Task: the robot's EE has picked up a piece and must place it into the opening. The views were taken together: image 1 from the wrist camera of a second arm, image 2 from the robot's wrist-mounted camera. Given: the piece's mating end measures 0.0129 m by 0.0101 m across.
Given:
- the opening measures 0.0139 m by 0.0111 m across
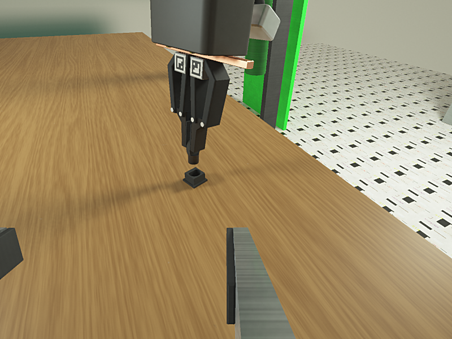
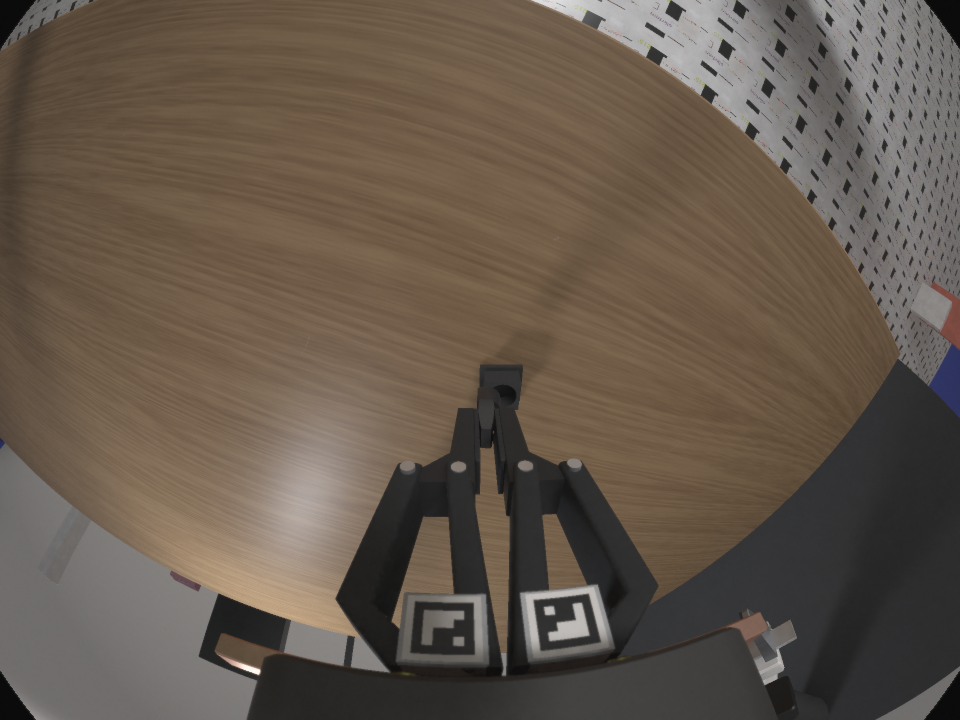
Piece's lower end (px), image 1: (193, 162)
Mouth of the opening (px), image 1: (194, 172)
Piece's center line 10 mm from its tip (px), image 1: (193, 154)
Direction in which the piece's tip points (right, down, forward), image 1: [-0.06, 0.87, 0.50]
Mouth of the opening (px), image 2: (502, 396)
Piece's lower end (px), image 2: (485, 398)
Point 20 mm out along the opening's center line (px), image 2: (505, 425)
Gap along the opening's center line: 8.2 mm
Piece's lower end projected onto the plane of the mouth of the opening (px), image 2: (484, 387)
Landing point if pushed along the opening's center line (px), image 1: (193, 167)
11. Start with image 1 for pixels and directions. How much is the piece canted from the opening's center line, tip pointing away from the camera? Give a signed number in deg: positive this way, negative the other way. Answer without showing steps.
-5.4
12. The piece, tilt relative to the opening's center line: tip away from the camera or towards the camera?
Towards
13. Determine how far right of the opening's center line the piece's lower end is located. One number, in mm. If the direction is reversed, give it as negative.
-0.5
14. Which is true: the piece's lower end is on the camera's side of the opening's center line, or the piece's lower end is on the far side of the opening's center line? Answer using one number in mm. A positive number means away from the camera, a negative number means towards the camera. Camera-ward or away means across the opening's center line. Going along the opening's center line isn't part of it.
+10.0
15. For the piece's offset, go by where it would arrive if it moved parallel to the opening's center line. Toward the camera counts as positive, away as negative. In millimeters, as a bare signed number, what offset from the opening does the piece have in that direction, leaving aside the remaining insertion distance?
-10.0
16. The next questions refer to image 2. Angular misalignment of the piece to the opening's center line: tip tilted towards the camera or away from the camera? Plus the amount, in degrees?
Away, 6.2°
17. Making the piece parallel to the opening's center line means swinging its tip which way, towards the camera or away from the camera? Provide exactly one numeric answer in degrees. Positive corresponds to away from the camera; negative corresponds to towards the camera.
-6.2
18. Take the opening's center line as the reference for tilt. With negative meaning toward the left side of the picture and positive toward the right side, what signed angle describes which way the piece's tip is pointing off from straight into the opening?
+1.5°
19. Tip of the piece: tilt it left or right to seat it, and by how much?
Left by 1.5°
